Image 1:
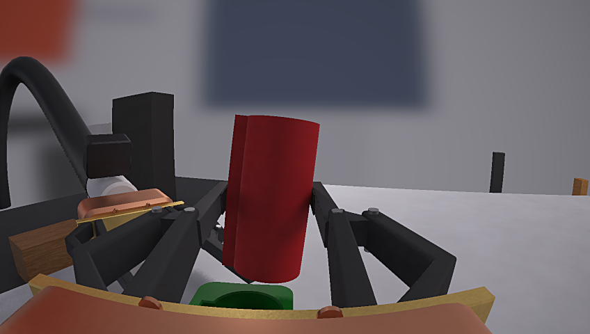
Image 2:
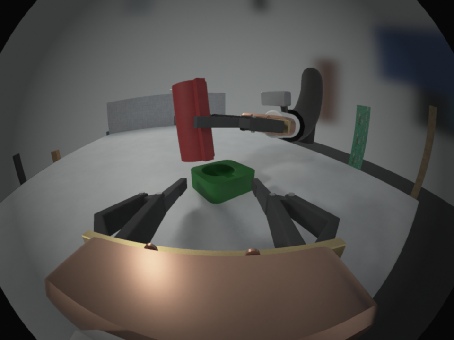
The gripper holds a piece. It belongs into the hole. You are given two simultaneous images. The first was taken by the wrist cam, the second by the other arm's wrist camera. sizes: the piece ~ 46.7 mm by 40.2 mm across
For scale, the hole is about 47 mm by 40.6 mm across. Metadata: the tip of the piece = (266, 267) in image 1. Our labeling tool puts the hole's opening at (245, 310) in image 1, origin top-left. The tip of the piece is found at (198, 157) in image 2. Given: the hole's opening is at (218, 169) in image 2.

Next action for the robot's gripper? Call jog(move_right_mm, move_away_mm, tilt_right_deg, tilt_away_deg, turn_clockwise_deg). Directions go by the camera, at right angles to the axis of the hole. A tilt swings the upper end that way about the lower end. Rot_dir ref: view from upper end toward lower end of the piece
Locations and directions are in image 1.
jog(-13.5, -20.4, -7, -2, 2)
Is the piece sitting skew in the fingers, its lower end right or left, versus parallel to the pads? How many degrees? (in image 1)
7° left
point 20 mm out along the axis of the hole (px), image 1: (243, 280)
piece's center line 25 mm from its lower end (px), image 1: (271, 228)
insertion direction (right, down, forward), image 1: [0.00, 0.99, 0.12]
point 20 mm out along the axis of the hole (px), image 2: (218, 153)
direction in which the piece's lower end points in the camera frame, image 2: [0.10, 0.95, 0.31]
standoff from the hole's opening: 16.8 mm
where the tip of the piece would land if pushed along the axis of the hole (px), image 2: (198, 170)
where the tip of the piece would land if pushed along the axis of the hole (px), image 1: (267, 290)
